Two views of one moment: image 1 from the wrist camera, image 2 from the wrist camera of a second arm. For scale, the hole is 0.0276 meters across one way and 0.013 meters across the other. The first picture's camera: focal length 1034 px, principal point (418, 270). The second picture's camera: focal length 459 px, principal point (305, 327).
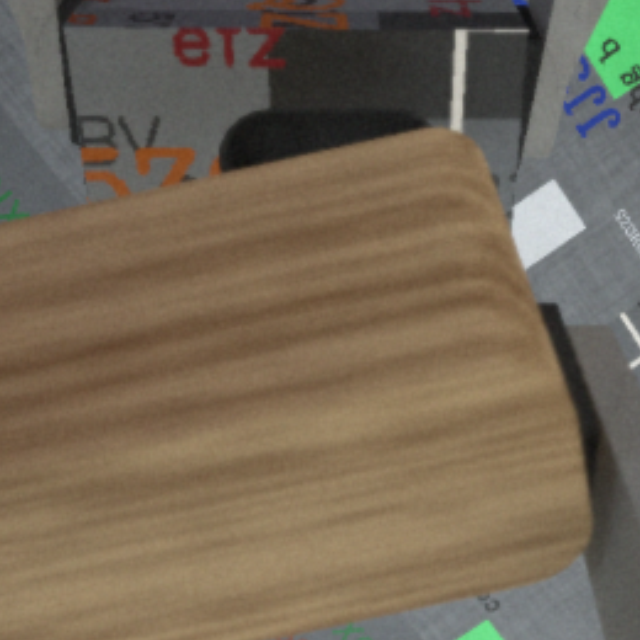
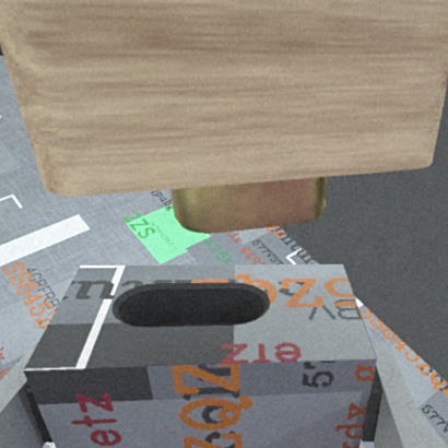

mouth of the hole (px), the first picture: (332, 161)
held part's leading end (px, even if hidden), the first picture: (233, 224)
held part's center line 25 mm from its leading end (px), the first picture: (218, 352)
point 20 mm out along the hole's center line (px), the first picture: (334, 235)
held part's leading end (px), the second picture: (252, 215)
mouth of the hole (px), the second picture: (193, 303)
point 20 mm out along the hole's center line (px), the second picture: (182, 202)
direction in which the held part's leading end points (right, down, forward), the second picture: [-0.04, 0.80, 0.60]
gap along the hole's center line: 17.9 mm
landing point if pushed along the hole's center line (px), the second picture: (253, 303)
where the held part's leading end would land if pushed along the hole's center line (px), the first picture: (243, 159)
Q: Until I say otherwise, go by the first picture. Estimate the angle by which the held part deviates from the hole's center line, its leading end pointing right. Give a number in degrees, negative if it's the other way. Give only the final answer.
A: -1
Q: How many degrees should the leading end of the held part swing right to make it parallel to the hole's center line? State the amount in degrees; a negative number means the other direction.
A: 1
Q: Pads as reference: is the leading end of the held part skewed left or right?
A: left
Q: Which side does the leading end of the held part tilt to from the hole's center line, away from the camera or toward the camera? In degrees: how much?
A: 0°
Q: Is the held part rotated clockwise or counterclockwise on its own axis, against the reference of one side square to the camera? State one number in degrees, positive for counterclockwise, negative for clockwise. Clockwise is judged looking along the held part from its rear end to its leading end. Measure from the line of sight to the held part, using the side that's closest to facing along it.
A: 22
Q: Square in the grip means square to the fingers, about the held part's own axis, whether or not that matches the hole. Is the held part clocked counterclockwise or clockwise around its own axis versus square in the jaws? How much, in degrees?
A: counterclockwise, 13°
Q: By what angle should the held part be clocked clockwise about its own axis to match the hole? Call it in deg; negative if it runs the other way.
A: 13
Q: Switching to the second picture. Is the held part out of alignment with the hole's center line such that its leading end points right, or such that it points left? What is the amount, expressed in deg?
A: right, 1°
